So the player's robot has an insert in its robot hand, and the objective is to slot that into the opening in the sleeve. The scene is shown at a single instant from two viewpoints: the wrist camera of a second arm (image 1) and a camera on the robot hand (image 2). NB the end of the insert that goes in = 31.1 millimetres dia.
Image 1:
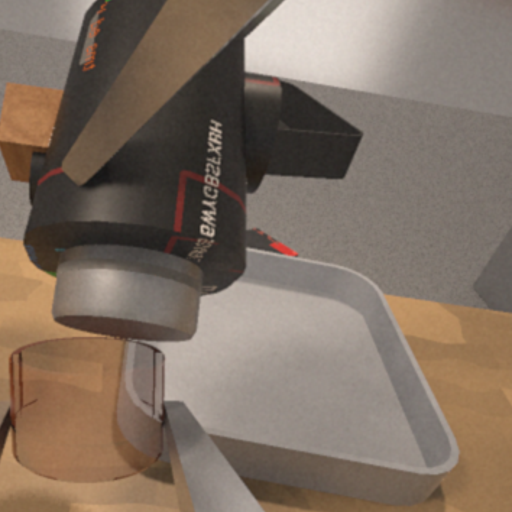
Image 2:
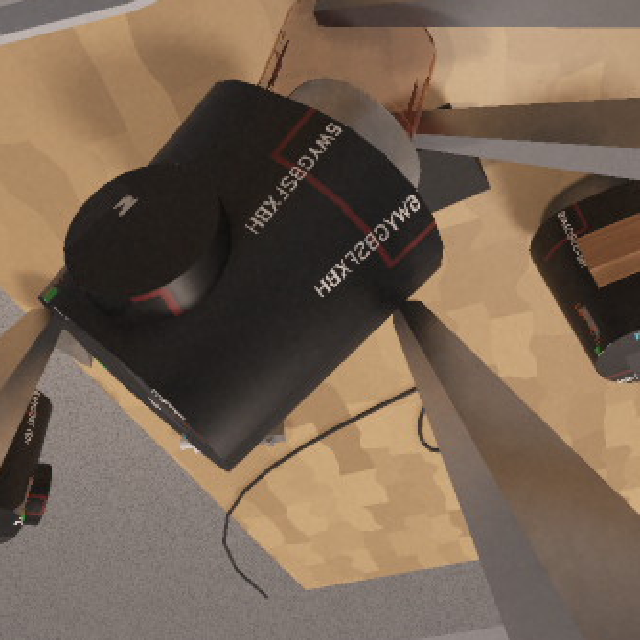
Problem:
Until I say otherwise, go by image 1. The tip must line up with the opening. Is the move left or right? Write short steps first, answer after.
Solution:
Tip at [122, 329], opening at [87, 353]
Gap along the axis ≈ 8.1 mm
Pushed straight in, it lands at [122, 366]
Its miss has a component of 34.9 px right
Scale that way ≈ 4.45 px/mm
Offset = 34.9 / 4.45 = 7.8 mm
=> Left
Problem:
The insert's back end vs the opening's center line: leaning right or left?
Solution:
Right
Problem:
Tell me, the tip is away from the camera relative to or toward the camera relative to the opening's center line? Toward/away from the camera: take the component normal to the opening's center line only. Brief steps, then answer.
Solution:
Image 1: tip at [122, 329], opening at [87, 353]
Image 2: tip at [358, 136], opening at [330, 124]
Let g be the gap along the axis, d the offset away from image 1's camera, and s the offset to the right in image 1
s ≈ 7.9 mm
In image 1 it looks 5.0 mm out along the axis: 0.97 g + 0.25 d - 0.01 s = 5.0
In image 2 it looks 6.0 mm across the axis (right is positive): -0.89 d - 0.45 s = 6.0
Solving: g = 8.0 mm, d = -10.7 mm
=> Toward
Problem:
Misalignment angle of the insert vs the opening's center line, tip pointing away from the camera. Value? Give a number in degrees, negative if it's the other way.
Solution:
-20
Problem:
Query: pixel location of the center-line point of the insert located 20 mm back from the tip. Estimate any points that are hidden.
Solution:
[134, 239]
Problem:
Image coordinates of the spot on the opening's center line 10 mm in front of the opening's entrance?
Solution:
[87, 311]
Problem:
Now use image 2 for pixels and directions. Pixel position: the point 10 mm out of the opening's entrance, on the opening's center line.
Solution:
[317, 162]
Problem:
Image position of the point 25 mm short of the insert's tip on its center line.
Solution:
[278, 222]
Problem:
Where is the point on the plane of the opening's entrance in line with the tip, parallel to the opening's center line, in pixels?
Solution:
[368, 104]
